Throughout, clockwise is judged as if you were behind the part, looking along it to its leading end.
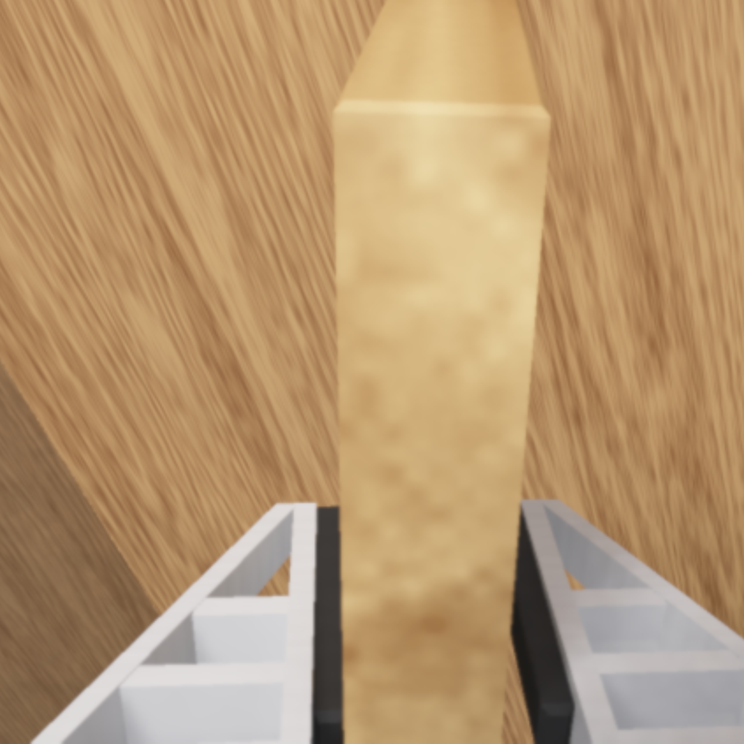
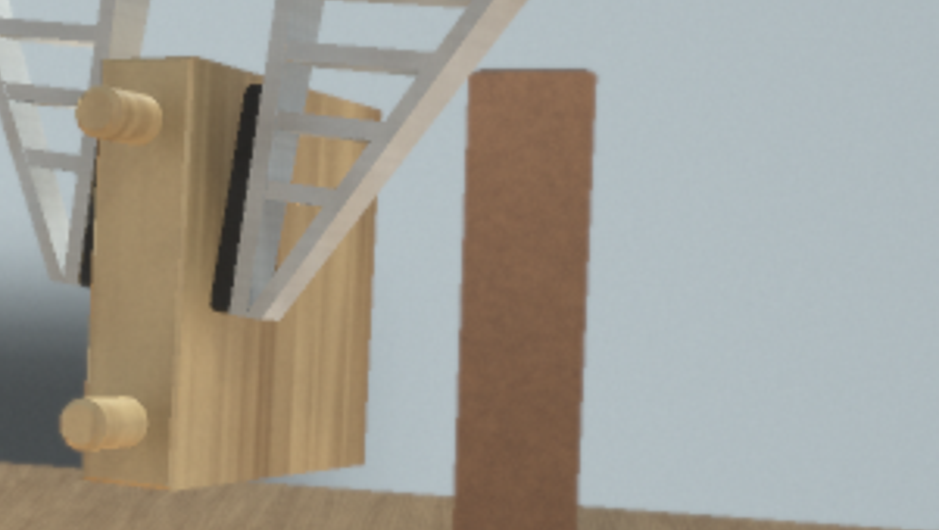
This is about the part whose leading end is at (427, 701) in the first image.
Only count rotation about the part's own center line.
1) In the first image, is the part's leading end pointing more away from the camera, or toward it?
Away

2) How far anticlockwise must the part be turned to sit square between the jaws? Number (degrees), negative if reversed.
7
